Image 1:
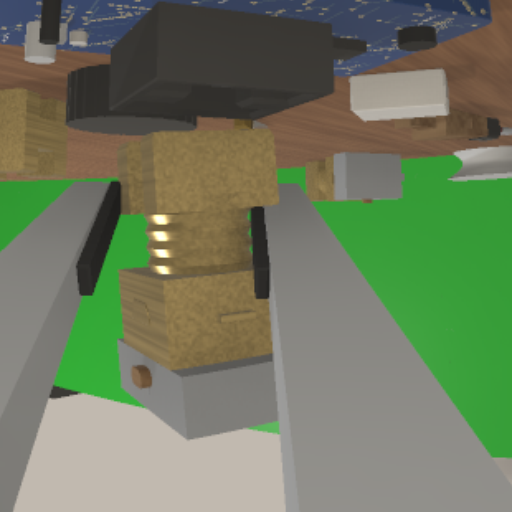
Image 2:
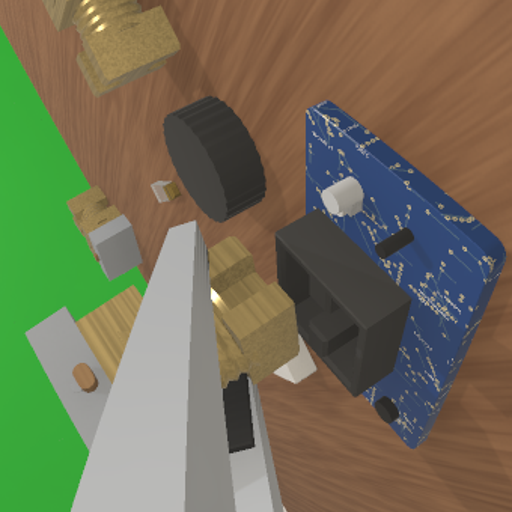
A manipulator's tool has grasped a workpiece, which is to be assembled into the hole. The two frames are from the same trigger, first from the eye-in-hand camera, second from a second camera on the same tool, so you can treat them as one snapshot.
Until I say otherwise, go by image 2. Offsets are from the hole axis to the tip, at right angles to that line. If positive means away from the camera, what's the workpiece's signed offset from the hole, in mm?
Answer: +6.4 mm
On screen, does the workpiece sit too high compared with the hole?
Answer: Yes
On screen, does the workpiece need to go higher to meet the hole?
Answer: No
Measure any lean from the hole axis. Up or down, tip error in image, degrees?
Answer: Up 2°
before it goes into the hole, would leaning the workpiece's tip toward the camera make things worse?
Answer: yes
